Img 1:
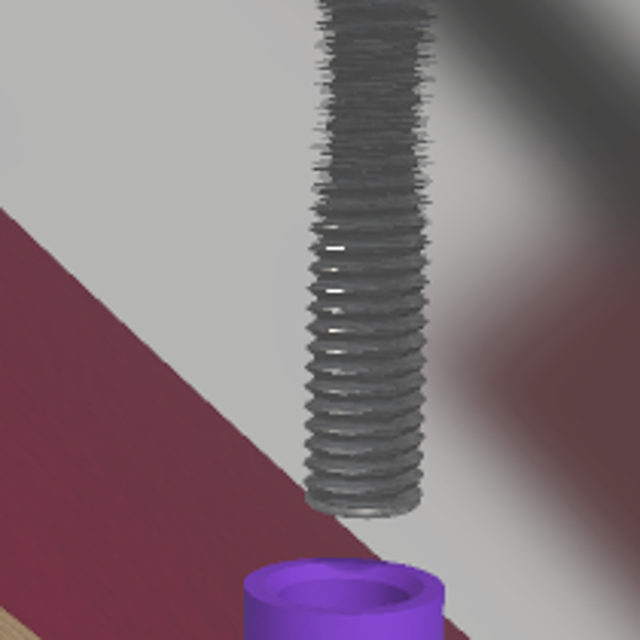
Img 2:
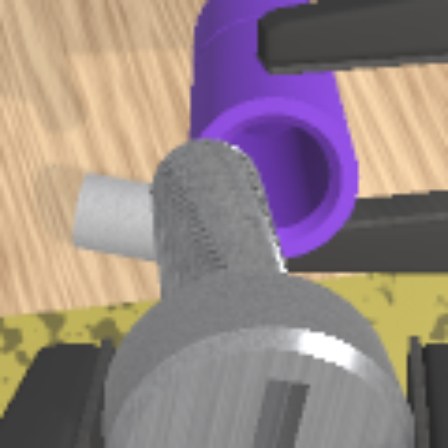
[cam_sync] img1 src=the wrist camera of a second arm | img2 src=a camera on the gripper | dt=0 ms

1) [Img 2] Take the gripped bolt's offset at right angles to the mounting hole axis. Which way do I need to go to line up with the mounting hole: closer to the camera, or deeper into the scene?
Deeper into the scene.

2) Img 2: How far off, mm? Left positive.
7.4 mm

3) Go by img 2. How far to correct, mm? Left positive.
-7.4 mm

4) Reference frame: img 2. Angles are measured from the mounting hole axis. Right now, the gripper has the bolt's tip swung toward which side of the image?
Left

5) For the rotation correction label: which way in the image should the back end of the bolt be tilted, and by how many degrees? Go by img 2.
Left, 4.0°
